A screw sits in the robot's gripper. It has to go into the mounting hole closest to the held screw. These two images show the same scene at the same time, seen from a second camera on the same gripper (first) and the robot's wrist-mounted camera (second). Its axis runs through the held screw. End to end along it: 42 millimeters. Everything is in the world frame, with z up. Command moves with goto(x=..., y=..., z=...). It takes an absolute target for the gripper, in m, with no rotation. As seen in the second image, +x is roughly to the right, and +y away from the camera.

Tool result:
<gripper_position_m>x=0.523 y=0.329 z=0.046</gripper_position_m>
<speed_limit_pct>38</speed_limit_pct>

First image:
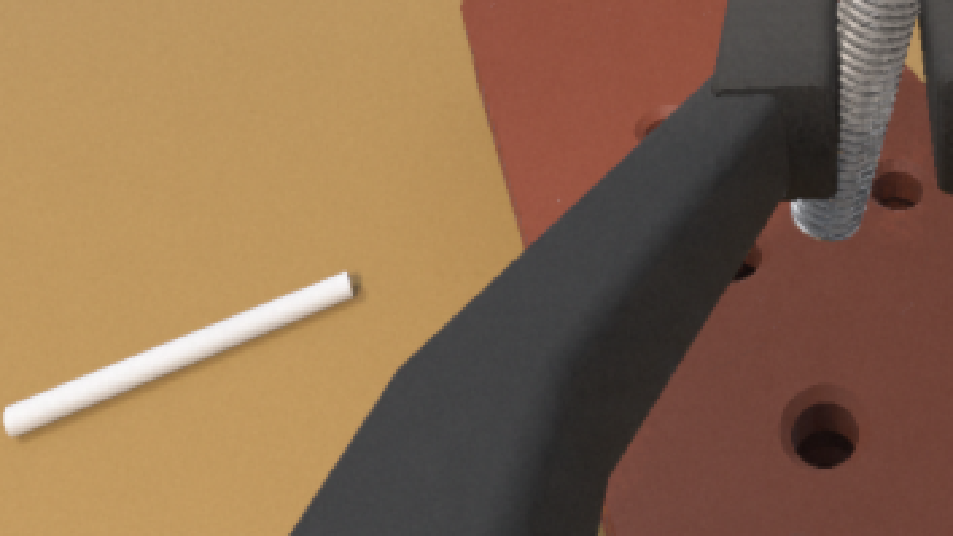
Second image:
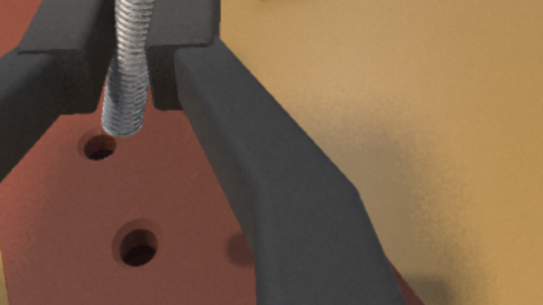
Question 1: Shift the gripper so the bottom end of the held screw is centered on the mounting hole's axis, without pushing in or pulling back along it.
goto(x=0.523, y=0.331, z=0.046)
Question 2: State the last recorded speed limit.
38%
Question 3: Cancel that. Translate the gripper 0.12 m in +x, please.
goto(x=0.643, y=0.329, z=0.046)
